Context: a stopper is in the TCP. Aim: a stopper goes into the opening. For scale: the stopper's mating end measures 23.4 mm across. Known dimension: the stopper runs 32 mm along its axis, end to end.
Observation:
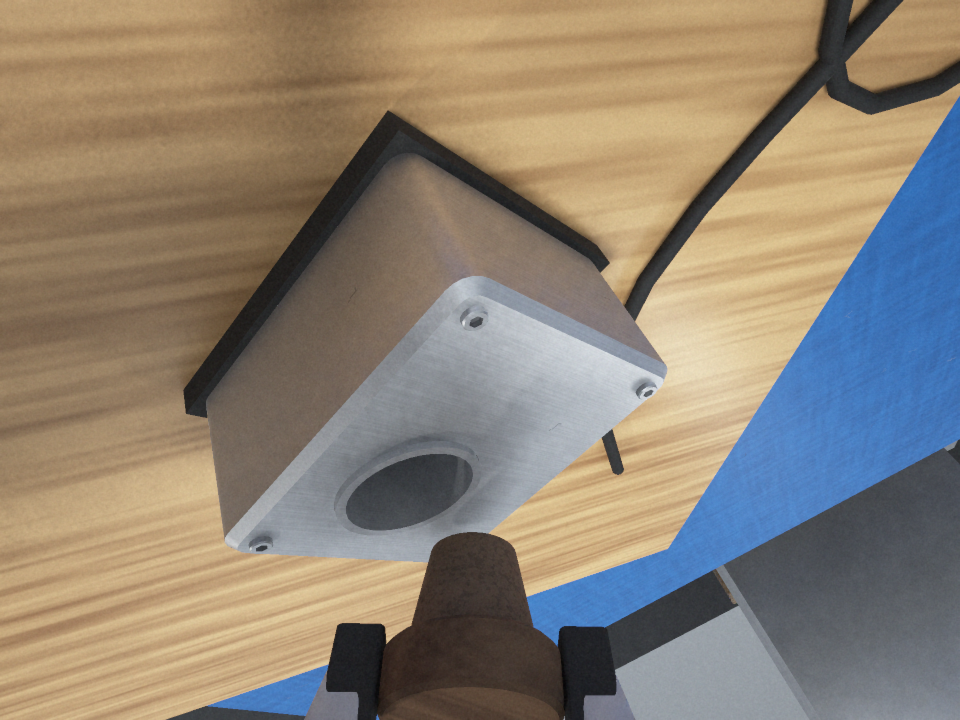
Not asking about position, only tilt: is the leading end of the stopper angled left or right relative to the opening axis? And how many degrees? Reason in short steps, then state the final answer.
Leading end at (473, 555)
30 mm back along its center line: (471, 708)
If it were straight, that would be at (530, 703)
The difference has a component of 57.3 px left
At about 5.66 px/mm, that's 57.3 / 5.66 = 10.1 mm
Its rear end leans asin(10.1 / 30) = 20° that way, so its leading end points right
So: 20 degrees right
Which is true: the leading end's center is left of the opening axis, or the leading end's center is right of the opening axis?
right
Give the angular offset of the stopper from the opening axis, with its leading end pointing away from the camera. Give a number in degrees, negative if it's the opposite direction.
10
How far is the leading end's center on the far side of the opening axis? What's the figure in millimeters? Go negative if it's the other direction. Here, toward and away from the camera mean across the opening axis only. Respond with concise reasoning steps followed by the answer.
Leading end at (473, 555), opening at (411, 494)
Gap along the axis ≈ 5.3 mm
Pushed straight in, it lands at (465, 533)
Its miss has a component of 56.2 px away from the camera
Scale that way ≈ 2.29 px/mm
Offset = 56.2 / 2.29 = 24.5 mm
So: 24.5
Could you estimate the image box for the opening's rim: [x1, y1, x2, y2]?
[346, 454, 472, 530]
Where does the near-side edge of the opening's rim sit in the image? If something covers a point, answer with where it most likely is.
(397, 462)
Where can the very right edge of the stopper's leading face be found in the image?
(515, 552)
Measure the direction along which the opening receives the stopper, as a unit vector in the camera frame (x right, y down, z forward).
[-0.35, -0.72, 0.60]
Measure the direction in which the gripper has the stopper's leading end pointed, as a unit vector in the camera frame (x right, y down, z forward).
[0.01, -0.68, 0.73]
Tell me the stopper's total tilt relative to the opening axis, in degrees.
22
